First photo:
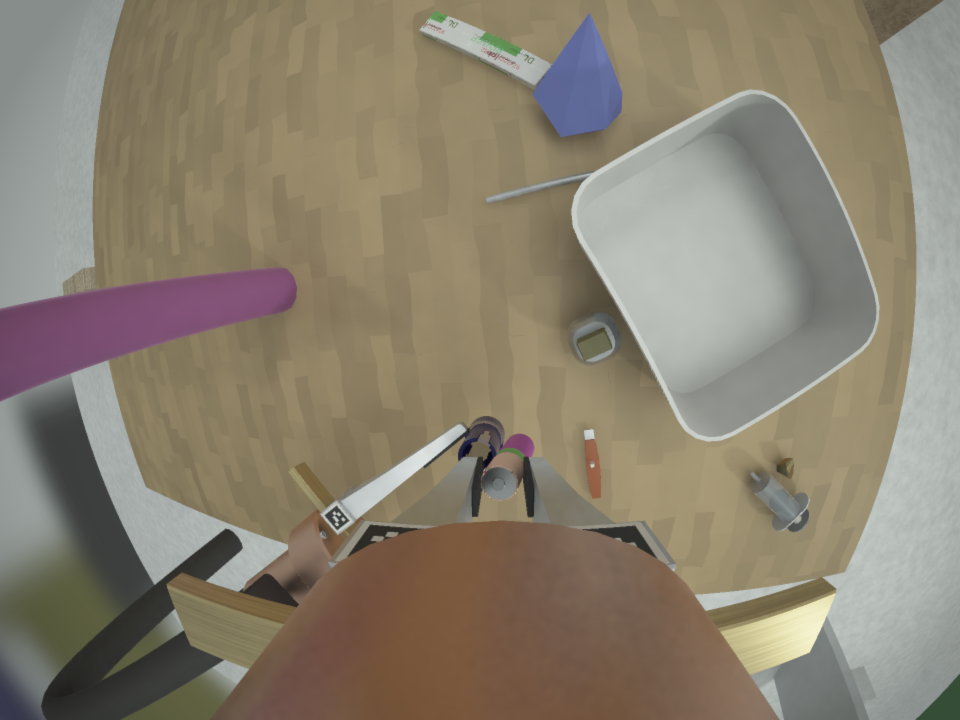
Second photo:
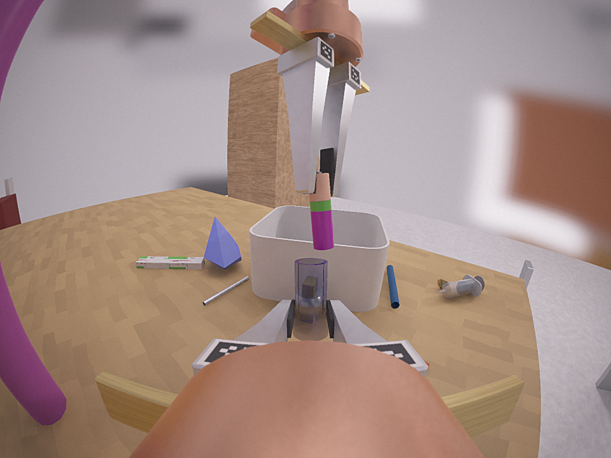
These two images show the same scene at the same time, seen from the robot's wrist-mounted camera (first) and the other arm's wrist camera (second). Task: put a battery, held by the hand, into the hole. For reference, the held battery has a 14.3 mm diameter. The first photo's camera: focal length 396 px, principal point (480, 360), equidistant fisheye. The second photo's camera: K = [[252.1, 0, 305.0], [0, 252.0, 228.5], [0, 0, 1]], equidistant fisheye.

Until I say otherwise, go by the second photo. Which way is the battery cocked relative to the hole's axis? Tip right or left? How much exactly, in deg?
right, 5°
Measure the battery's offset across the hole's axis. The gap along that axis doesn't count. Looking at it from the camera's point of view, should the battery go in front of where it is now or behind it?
front
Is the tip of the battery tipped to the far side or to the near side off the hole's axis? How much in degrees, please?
far side, 6°
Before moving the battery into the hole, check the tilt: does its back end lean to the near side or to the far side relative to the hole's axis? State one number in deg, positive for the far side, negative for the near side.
-6
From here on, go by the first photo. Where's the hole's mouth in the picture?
(477, 456)
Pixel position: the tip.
(519, 447)
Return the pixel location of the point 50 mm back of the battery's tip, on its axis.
(498, 483)
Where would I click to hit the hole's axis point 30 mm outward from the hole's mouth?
(469, 477)
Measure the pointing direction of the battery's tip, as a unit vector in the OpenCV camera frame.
[0.25, -0.06, 0.97]
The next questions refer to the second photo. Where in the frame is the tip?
(323, 247)
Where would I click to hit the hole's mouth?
(311, 261)
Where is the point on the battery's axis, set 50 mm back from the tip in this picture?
(317, 173)
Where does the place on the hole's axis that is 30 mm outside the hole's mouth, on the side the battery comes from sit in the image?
(311, 211)
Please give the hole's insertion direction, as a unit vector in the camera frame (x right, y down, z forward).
[0.00, 1.00, 0.09]
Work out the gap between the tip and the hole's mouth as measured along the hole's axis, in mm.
5 mm
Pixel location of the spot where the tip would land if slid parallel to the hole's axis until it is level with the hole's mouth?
(323, 254)
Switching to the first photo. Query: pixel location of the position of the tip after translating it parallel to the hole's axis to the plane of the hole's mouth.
(520, 444)
